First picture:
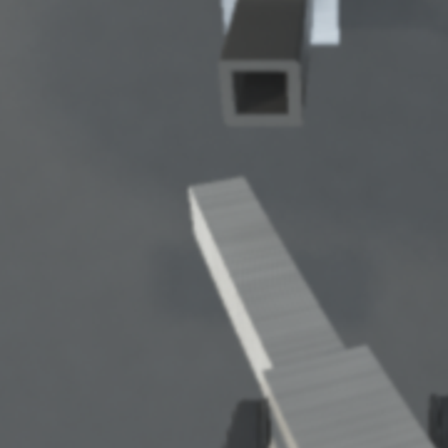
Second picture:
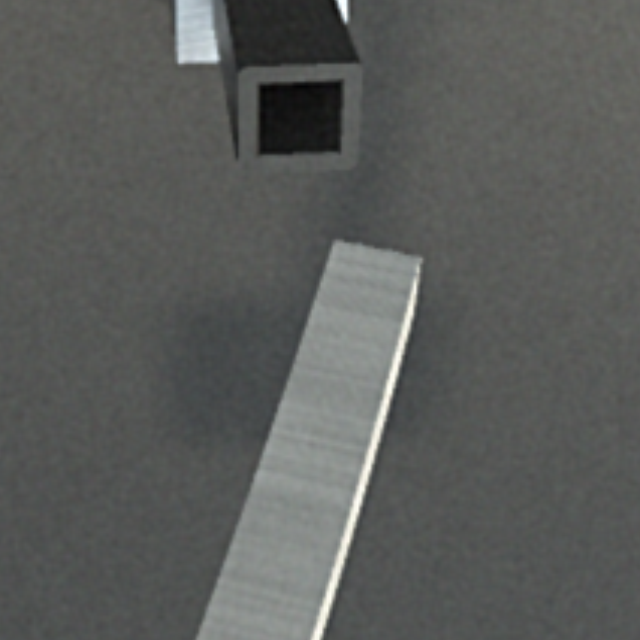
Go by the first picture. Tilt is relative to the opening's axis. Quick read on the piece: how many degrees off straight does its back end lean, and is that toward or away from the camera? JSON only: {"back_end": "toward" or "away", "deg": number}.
{"back_end": "toward", "deg": 17}
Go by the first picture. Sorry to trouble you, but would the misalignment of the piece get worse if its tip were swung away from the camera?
Yes
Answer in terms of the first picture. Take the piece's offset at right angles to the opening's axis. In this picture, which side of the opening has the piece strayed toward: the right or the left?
It has strayed toward the left.
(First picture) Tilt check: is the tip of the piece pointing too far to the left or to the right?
left
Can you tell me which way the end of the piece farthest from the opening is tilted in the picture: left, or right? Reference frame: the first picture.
Right
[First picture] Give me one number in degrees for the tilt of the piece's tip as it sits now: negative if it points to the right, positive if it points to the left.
+18°
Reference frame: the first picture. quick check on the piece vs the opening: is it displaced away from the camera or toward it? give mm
away from the camera, 1.1 mm
